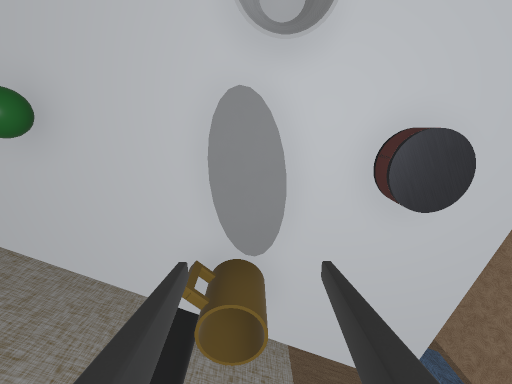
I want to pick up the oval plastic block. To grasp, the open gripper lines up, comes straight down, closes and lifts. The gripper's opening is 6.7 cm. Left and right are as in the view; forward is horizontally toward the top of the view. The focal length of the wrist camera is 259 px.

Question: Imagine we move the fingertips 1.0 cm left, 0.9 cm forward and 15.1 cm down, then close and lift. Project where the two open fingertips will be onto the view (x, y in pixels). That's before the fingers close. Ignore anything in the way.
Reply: [212, 185] and [276, 185]

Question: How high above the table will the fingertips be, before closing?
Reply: 1.9 cm

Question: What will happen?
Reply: A finger hits the oval plastic block on the way in.
